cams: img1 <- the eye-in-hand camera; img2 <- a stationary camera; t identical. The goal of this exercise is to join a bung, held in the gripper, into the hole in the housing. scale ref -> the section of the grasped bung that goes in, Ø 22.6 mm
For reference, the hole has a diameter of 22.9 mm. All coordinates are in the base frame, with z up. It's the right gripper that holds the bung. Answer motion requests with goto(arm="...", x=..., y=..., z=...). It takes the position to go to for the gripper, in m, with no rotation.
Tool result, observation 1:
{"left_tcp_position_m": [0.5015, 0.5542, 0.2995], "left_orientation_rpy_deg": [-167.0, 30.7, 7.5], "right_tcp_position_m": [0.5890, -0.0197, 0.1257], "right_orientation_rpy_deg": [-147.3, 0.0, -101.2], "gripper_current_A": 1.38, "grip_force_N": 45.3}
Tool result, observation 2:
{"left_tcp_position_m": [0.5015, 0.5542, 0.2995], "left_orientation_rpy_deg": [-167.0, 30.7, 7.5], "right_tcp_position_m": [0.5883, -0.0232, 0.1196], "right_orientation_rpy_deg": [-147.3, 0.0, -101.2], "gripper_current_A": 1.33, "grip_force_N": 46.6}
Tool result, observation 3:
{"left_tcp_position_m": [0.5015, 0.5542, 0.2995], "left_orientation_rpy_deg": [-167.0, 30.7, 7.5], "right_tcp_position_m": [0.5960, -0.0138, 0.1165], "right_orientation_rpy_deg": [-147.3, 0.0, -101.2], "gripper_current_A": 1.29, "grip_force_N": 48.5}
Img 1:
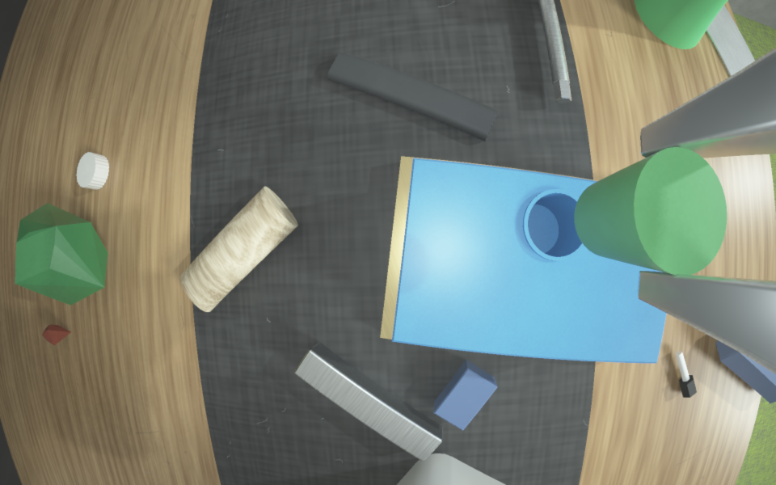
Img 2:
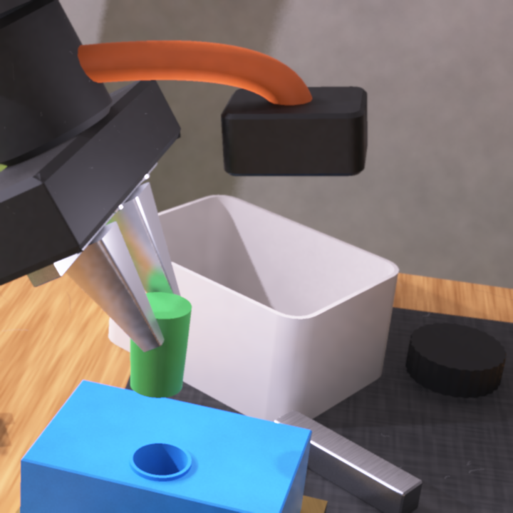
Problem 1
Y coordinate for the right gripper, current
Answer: -0.0138 m
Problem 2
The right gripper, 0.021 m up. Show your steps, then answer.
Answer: Now at [0.5960, -0.0138, 0.1165]
Move by [0.0000, 0.0000, 0.0210]
x: 0.5960 + 0.0000 = 0.5960
y: -0.0138 + 0.0000 = -0.0138
z: 0.1165 + 0.0210 = 0.1375
So: goto(arm="right", x=0.5960, y=-0.0138, z=0.1375)
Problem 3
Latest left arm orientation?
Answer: [-167.0, 30.7, 7.5]
